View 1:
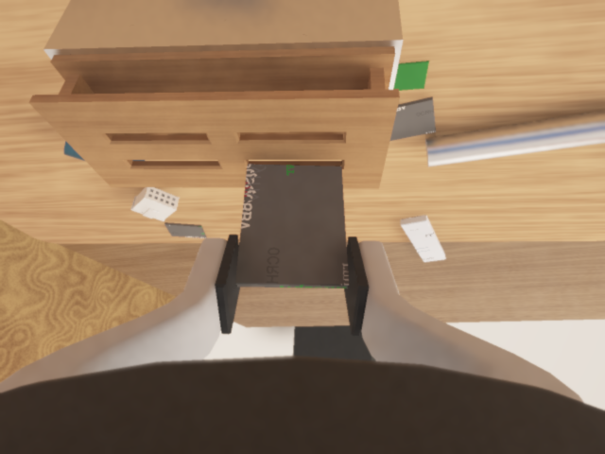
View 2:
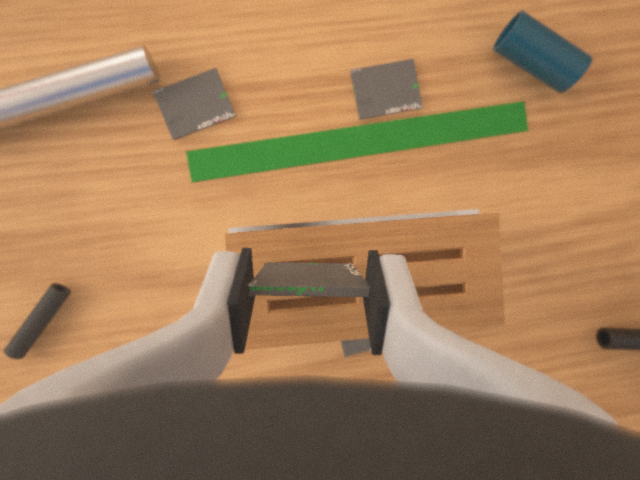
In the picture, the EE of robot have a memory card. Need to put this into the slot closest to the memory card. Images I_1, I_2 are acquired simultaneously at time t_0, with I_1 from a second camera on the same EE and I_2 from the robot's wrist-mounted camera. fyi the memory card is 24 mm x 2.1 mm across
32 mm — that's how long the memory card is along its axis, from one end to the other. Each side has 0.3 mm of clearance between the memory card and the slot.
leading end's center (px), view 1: x=294, y=167
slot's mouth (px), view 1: x=293, y=164
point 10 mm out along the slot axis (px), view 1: x=291, y=198
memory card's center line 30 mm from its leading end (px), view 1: x=292, y=277
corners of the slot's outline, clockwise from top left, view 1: x=245, y=161, x=342, y=161, x=341, y=168, x=247, y=167
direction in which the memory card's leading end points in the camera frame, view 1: [0.00, -0.87, 0.49]
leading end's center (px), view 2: x=309, y=266
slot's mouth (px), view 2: x=310, y=266
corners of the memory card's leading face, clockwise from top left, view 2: x=266, y=262, x=352, y=263, x=352, y=270, x=266, y=269
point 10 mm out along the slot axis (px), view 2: x=312, y=270
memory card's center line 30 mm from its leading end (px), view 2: x=309, y=289
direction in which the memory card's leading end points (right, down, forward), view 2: [-0.02, -0.08, 1.00]
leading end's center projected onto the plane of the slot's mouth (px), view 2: x=309, y=266
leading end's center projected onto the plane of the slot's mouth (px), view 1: x=294, y=164
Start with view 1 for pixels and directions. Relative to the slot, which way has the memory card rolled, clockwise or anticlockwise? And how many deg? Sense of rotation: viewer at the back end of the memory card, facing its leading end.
clockwise, 5 deg
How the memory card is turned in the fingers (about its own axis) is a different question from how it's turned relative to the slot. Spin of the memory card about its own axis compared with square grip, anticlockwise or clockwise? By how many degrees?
0 deg
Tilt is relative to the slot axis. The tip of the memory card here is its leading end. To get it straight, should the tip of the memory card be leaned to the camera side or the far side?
Lean it 3° to the camera side.
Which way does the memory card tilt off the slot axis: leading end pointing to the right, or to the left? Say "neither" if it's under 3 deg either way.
neither
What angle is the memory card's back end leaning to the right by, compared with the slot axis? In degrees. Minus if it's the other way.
2
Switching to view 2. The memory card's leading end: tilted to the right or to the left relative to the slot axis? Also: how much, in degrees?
right, 3 deg
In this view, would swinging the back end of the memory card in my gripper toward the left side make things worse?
Yes
